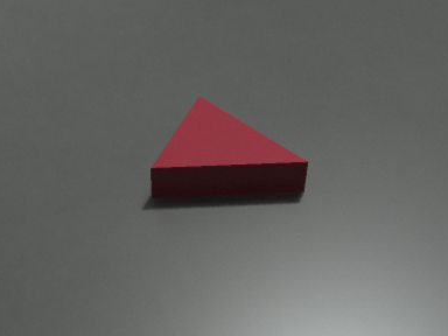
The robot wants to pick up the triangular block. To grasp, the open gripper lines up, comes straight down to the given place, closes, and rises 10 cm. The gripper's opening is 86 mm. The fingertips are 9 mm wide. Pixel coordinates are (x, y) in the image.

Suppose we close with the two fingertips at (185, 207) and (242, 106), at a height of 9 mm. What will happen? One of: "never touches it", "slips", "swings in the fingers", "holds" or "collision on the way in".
holds
